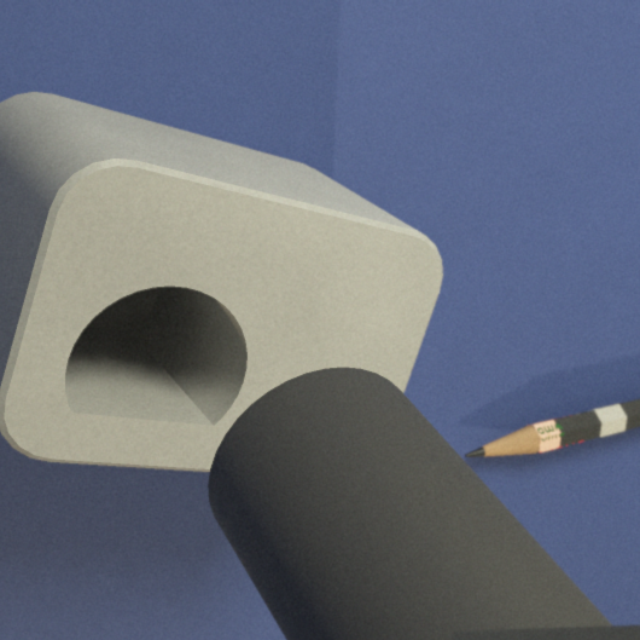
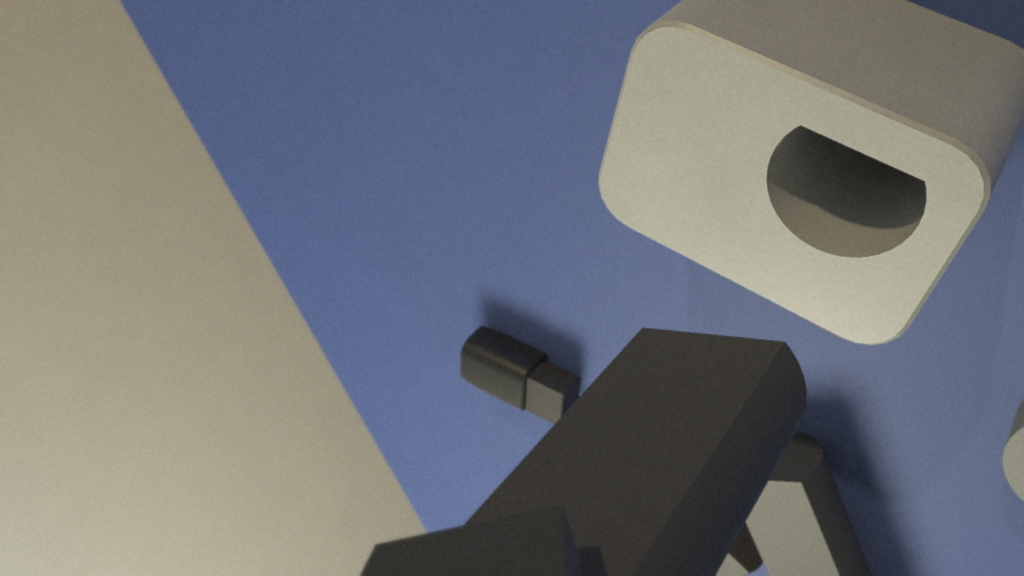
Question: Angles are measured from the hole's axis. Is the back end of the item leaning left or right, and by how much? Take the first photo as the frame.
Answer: Left, 3°
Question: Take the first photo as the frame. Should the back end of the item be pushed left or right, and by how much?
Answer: Right, 3°
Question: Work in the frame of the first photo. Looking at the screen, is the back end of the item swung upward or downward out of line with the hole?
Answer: downward
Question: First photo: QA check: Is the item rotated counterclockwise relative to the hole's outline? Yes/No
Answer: Yes
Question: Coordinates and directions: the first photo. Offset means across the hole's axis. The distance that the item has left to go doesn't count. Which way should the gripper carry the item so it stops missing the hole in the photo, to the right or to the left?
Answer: It should carry it to the left.
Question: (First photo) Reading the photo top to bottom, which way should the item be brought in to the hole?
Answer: Toward the bottom
